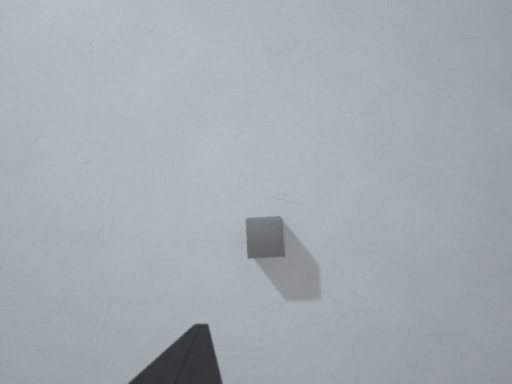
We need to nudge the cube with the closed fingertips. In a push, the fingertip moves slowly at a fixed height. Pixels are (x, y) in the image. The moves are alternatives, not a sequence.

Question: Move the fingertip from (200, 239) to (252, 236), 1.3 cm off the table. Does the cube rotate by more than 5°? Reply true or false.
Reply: false

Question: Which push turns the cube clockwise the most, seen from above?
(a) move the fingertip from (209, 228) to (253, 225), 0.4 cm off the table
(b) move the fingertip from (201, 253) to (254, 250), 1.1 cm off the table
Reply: (a)

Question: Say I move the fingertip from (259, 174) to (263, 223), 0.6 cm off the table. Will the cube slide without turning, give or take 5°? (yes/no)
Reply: yes

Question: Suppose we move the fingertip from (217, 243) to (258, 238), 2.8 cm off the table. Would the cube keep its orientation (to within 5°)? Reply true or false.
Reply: true

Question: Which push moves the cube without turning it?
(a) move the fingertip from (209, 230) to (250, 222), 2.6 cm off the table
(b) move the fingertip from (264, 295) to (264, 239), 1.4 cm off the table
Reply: (b)

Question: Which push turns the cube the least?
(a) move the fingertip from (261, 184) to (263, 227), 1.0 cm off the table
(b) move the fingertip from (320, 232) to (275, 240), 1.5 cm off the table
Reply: (a)

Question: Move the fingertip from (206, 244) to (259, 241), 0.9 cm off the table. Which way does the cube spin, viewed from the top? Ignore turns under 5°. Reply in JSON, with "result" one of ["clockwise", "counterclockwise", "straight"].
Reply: {"result": "counterclockwise"}

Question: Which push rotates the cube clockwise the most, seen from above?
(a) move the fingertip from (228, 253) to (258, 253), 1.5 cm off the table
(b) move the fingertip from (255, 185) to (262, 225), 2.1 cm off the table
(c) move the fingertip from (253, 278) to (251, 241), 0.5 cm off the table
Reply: (c)
